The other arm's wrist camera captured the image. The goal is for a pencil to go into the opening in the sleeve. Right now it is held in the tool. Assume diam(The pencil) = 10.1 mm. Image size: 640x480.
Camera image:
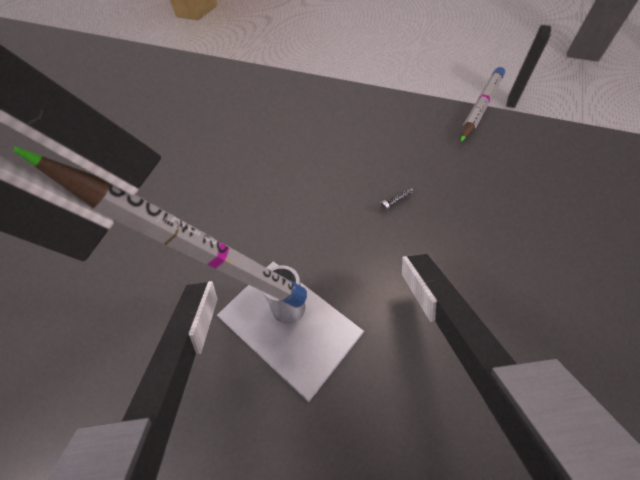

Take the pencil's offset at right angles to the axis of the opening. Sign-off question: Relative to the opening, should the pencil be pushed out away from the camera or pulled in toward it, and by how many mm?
Out away from the camera, 13.9 mm

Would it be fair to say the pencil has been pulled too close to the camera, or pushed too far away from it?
pulled

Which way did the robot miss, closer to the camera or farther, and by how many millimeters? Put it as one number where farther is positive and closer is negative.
-13.9 mm

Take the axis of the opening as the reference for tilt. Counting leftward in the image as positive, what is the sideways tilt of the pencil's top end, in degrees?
30°

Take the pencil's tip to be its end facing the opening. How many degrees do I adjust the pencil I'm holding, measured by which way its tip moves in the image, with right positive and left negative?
-30°

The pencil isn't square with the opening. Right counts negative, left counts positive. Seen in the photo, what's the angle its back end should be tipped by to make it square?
-30°

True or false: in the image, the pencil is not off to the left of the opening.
True
